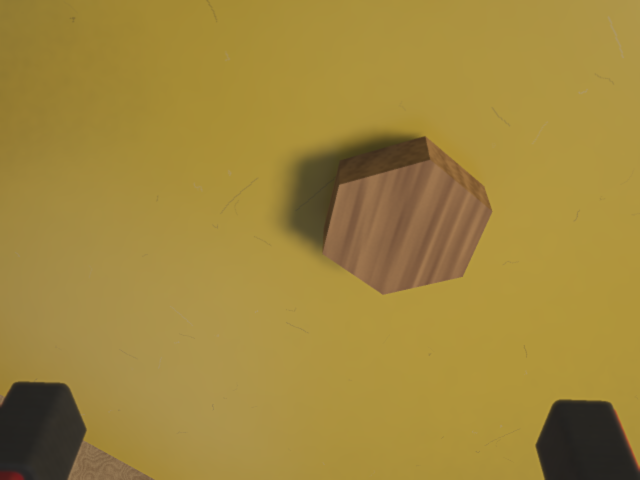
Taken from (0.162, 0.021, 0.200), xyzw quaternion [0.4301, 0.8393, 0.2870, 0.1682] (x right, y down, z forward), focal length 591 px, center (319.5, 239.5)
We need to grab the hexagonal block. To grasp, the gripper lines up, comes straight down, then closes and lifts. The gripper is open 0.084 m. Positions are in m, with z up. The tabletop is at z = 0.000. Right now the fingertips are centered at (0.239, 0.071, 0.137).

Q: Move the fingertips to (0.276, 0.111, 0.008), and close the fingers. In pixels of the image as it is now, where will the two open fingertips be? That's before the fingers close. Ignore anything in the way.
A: (253, 217) and (460, 223)

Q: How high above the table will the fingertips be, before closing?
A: 0.008 m

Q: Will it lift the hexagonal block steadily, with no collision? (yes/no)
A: no
